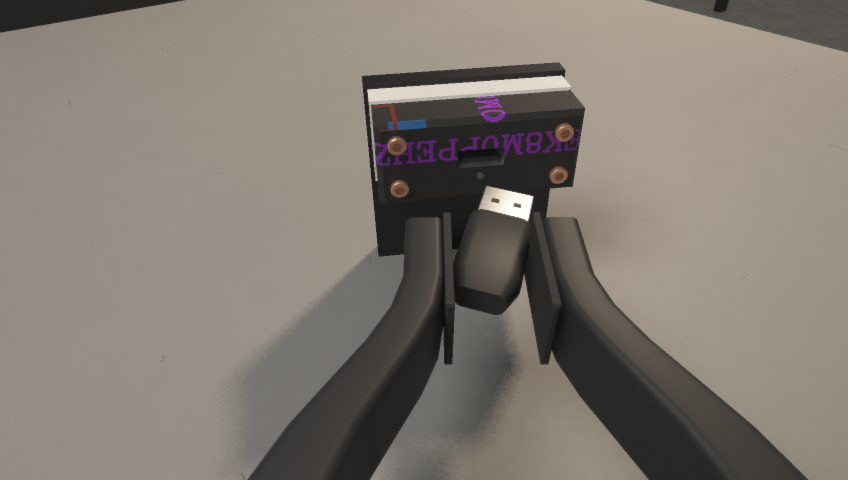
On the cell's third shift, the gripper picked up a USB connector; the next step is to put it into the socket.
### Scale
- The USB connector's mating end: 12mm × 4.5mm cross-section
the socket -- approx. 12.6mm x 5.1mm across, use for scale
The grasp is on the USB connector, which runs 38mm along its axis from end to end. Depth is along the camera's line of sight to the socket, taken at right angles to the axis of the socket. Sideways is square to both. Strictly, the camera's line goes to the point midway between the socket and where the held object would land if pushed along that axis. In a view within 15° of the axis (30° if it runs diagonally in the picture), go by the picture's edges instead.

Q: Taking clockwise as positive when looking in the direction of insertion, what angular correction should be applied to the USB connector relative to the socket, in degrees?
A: -7°

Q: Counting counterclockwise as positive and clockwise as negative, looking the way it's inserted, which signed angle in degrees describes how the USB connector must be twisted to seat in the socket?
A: 7°

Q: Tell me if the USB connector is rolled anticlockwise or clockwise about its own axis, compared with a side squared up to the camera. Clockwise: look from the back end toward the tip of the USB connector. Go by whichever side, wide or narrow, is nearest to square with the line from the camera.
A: anticlockwise

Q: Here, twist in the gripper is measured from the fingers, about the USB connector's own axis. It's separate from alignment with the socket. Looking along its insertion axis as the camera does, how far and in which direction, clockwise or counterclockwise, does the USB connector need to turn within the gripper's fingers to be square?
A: It needs to turn 6° counterclockwise in the fingers.

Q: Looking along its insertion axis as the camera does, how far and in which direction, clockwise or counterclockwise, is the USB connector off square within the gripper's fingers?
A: It's 6° clockwise off square in the fingers.

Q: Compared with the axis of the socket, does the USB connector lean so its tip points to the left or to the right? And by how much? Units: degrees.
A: 20° right

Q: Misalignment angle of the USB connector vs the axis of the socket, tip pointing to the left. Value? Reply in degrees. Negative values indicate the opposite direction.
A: -20

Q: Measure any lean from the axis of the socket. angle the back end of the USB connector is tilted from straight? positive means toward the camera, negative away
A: +10°

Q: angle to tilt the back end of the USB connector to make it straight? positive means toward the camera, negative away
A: -10°

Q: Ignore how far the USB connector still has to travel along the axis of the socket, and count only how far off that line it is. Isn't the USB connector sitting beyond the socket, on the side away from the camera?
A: Yes

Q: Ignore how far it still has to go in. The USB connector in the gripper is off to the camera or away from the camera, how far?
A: Away from the camera, 5 mm.

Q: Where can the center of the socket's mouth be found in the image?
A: (481, 157)

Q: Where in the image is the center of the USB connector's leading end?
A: (508, 198)

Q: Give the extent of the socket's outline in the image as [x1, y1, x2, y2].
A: [457, 147, 505, 168]

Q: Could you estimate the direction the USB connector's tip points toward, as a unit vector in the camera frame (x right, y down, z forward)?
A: [0.26, -0.58, 0.77]

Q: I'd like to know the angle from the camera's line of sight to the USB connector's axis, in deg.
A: 33

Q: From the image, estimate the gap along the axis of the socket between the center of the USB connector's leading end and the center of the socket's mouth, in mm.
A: 15

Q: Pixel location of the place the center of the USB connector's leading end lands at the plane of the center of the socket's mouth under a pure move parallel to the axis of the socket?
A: (495, 168)

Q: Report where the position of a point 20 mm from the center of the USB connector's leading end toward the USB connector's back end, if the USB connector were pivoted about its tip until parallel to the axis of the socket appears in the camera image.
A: (530, 247)
